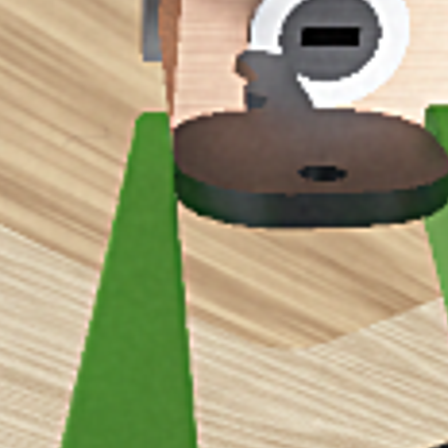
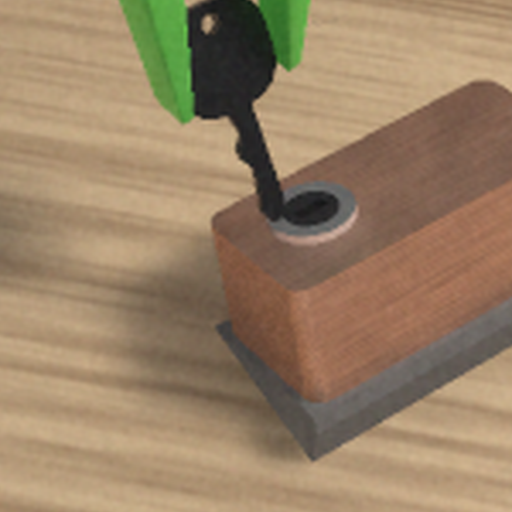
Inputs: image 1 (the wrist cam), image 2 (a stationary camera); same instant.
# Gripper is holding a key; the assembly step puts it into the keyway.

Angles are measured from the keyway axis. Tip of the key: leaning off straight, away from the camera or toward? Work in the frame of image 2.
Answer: Toward

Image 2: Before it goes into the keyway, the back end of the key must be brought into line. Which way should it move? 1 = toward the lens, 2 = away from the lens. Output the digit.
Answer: 1

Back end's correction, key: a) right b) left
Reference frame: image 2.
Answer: a

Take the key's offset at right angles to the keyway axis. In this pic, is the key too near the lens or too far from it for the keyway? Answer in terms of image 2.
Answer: Too near
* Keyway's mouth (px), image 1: (330, 36)
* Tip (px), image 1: (253, 57)
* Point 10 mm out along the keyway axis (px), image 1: (346, 81)
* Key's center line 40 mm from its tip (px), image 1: (313, 173)
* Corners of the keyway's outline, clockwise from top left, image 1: (302, 26), (360, 27), (358, 47), (300, 46)
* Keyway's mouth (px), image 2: (311, 208)
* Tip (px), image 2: (275, 220)
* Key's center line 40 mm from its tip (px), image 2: (214, 42)
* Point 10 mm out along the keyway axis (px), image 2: (303, 169)
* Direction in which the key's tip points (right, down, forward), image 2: [0.31, 0.93, 0.22]
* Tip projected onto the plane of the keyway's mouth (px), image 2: (277, 230)
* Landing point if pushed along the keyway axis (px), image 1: (250, 46)

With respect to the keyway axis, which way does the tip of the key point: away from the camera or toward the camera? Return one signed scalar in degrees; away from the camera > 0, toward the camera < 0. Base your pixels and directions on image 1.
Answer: 15

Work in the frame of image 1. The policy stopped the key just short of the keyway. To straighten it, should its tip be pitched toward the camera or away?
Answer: Its tip should be pitched toward the camera.
